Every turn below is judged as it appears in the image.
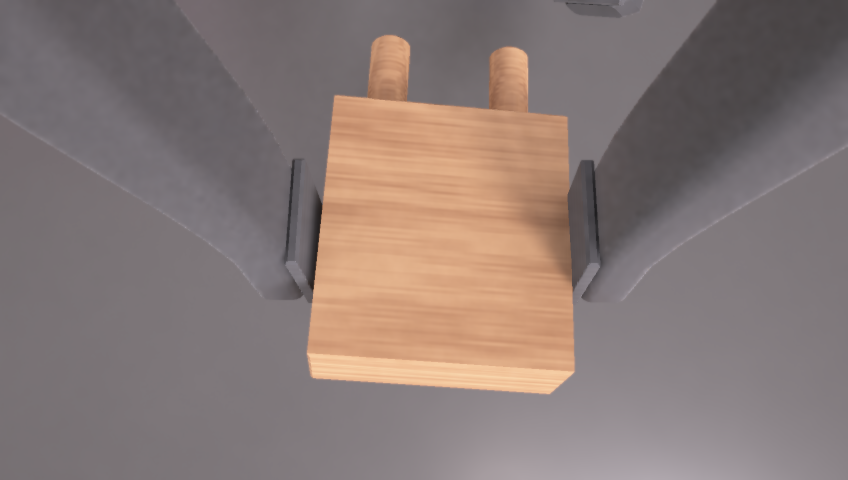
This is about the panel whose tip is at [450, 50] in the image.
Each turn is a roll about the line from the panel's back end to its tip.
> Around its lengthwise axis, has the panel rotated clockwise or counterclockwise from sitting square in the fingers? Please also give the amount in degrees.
clockwise, 6°
